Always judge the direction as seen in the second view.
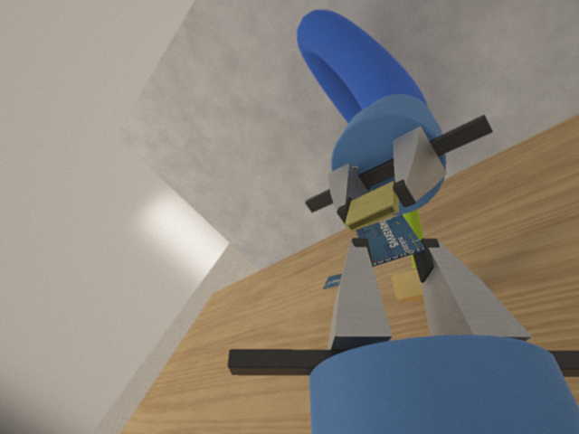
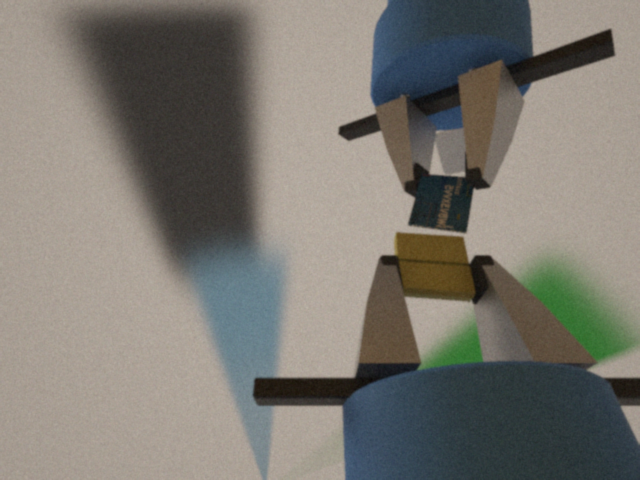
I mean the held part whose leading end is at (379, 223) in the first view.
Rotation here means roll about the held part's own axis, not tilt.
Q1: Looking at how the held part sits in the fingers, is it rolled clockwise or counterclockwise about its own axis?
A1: Clockwise

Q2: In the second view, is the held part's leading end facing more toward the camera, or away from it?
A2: Toward
